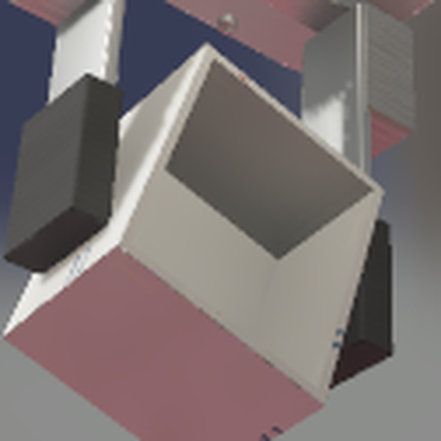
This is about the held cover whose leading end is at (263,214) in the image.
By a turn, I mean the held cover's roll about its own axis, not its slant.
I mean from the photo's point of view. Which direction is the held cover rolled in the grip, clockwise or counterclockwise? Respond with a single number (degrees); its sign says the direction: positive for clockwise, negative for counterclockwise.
18.1
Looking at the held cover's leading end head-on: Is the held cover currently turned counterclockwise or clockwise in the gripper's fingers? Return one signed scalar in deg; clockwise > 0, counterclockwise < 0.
18.1
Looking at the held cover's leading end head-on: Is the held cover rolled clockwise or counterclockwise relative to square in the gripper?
clockwise
